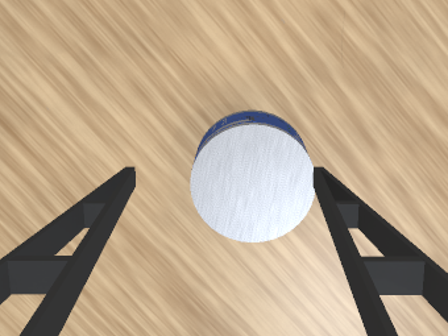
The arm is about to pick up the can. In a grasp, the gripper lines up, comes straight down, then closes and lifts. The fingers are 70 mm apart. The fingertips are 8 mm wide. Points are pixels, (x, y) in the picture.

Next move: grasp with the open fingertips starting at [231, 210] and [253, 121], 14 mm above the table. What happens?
A finger hits the can on the way in.
